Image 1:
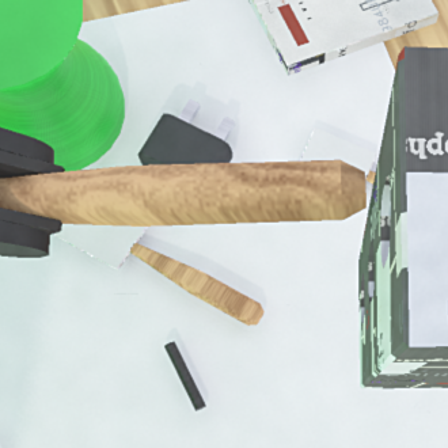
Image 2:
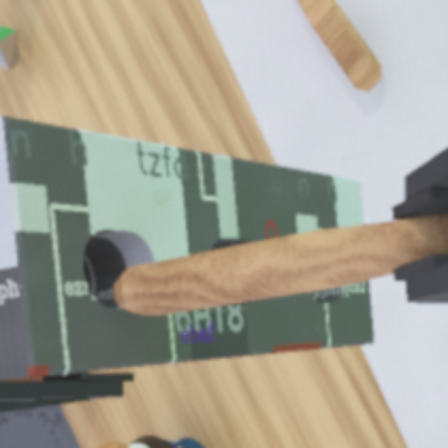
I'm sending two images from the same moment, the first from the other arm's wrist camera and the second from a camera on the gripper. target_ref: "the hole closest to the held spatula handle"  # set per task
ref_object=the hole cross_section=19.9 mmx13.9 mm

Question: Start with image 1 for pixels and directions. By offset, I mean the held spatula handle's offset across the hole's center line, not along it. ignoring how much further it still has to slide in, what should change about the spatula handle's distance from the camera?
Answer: make it farther

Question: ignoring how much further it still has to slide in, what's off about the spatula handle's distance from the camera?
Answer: it's too close

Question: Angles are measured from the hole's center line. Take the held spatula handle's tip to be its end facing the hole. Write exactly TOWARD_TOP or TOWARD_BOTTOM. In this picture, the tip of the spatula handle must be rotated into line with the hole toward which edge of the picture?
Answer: TOWARD_BOTTOM

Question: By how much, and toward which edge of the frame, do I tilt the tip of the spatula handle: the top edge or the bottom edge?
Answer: 2.4° toward the bottom edge

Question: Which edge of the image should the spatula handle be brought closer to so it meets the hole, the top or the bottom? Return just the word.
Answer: bottom

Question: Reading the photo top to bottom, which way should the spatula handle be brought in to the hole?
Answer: Toward the bottom

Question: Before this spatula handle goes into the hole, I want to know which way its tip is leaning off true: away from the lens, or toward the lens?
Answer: Toward the lens
